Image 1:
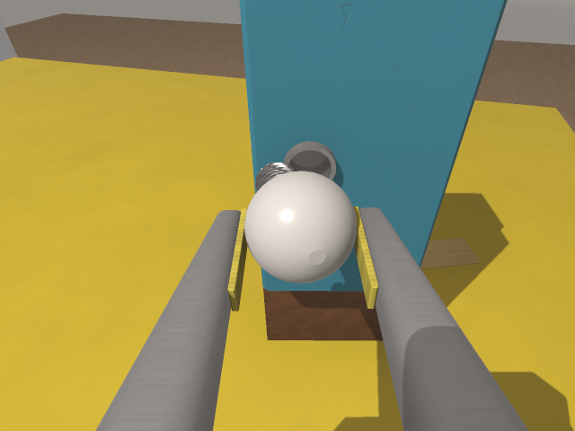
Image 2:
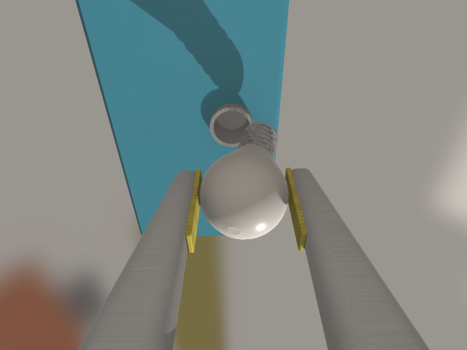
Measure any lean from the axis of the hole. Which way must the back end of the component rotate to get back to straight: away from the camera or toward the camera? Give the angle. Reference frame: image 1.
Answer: Away from the camera, 11°
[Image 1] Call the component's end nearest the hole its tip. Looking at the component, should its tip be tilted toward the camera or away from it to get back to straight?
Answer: toward
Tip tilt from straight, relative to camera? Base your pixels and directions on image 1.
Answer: 11° away from the camera.
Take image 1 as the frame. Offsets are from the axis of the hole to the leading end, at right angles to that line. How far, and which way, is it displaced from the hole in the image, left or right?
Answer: 9.7 mm left
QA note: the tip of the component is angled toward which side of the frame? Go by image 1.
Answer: Left
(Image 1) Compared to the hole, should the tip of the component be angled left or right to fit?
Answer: Right.
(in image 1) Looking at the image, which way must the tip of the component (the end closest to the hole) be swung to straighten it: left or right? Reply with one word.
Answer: right
